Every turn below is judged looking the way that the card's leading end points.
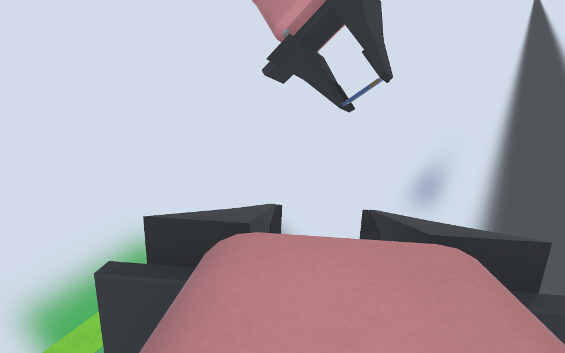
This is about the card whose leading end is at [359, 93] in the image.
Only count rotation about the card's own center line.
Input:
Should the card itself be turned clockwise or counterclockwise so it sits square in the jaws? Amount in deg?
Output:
Clockwise, 5°
